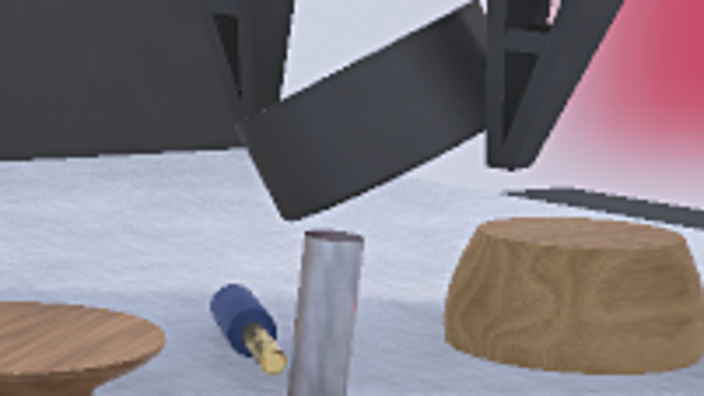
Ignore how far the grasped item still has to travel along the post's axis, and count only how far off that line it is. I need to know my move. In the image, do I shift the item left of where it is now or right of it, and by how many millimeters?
Left of it, 9.6 mm

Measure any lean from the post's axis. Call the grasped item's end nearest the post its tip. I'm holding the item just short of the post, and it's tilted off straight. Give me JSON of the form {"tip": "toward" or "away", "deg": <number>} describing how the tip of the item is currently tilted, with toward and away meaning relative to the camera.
{"tip": "toward", "deg": 3.4}

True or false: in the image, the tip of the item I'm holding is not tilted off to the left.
True

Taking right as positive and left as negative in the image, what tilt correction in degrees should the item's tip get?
-32.8°
